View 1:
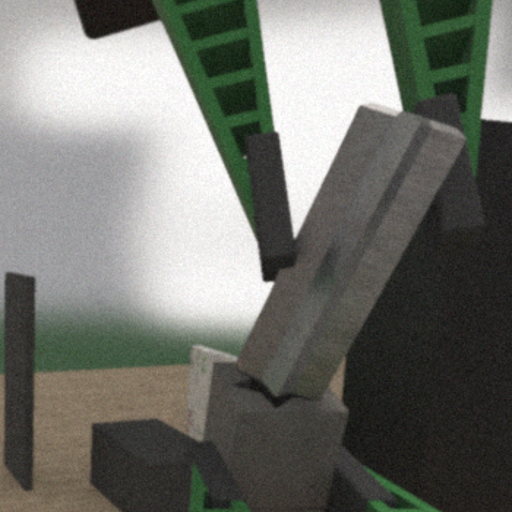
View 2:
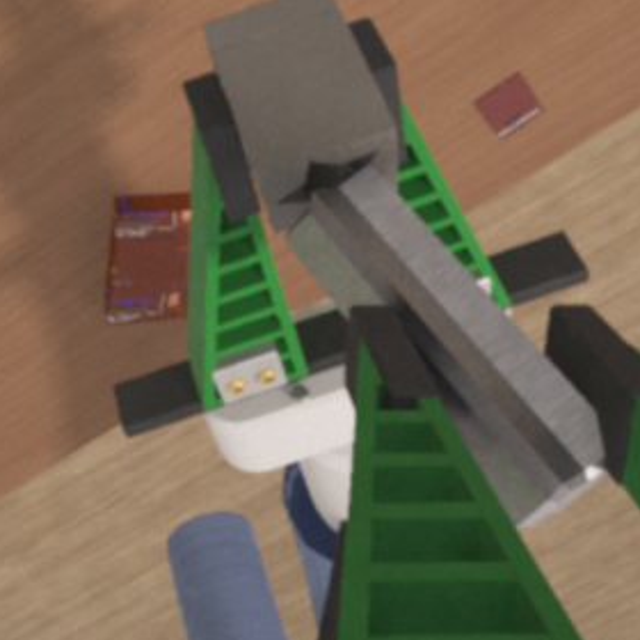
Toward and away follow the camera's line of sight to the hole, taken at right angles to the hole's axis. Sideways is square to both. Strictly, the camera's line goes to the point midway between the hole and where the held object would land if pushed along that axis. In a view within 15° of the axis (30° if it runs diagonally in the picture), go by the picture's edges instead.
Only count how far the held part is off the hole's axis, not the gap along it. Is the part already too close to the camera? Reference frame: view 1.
Yes

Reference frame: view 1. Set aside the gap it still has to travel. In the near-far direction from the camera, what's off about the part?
It's too near the camera.

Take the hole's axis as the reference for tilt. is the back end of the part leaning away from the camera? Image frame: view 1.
yes

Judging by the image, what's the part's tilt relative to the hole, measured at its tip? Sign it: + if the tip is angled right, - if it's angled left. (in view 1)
-15°

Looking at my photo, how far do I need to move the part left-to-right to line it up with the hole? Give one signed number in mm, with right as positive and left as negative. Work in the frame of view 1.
+1 mm
